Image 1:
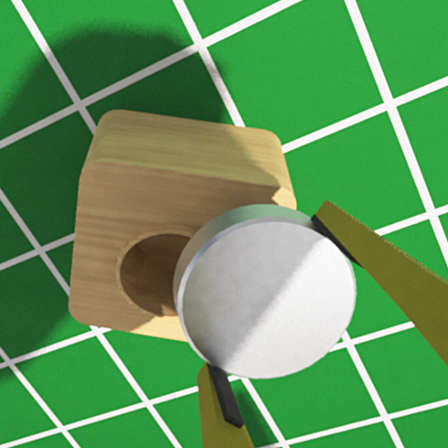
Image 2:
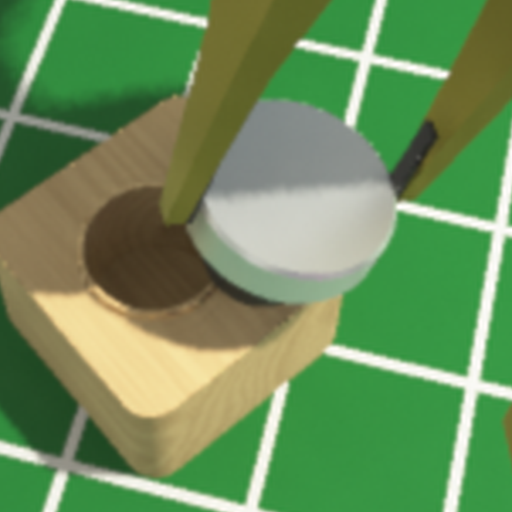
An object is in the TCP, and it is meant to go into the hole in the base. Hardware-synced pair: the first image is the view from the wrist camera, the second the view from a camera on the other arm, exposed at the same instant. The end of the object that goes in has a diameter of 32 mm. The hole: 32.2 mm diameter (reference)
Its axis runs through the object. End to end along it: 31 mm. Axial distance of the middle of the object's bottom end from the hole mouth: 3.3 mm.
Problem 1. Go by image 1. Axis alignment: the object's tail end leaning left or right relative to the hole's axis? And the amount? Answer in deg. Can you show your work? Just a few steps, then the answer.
Leading end at [240, 254]
30 mm back along its center line: [266, 300]
If it were straight, that would be at [246, 321]
The difference has a component of 19.1 px right
At about 4.06 px/mm, that's 19.1 / 4.06 = 4.7 mm
Its tail end leans asin(4.7 / 30) = 9° that way, so its leading end points left
=> 9° right

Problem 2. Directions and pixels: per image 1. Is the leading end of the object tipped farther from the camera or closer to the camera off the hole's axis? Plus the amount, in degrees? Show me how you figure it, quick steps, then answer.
Leading end at [240, 254]
30 mm back along its center line: [266, 300]
If it were straight, that would be at [246, 321]
The difference has a component of 19.1 px closer to the camera
At about 3.1 px/mm, that's 19.1 / 3.1 = 6.2 mm
Its tail end leans asin(6.2 / 30) = 12° that way, so its leading end points farther from the camera
=> 12° farther

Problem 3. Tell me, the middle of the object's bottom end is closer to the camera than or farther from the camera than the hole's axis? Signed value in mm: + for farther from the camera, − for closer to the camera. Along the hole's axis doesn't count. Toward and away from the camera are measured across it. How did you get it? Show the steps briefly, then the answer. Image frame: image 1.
Image 1: leading end at [240, 254], hole at [170, 276]
Image 2: leading end at [255, 259], hole at [153, 246]
Let g be the gap along the axis, d the offset away from image 1's camera, and s the offset to the right in image 1
s ≈ 21.0 mm
In image 1 it looks -8.2 mm out along the axis: 0.6 g + 0.8 d - 0.07 s = -8.2
In image 2 it looks -4.6 mm out along the axis: 0.47 g - 0.63 d - 0.62 s = -4.6
Solving: g = 3.3 mm, d = -10.9 mm
=> -10.9

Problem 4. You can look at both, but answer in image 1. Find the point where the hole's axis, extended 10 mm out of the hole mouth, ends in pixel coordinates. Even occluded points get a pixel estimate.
[169, 297]

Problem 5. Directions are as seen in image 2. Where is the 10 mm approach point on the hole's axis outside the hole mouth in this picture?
[151, 225]

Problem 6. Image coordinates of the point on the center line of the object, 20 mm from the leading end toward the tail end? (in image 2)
[281, 212]

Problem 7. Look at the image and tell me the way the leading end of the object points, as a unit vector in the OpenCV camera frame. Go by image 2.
[-0.26, 0.57, 0.78]

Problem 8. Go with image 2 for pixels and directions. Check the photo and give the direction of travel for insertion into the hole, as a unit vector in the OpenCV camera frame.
[-0.01, 0.54, 0.84]

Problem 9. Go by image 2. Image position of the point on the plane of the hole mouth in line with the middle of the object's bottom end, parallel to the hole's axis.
[254, 266]

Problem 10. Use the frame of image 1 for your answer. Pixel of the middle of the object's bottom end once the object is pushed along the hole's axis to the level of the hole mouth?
[239, 247]

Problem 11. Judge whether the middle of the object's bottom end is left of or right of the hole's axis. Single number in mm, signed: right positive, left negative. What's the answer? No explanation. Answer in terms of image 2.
23.1

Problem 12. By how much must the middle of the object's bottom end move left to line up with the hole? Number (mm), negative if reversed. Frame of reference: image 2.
23.1
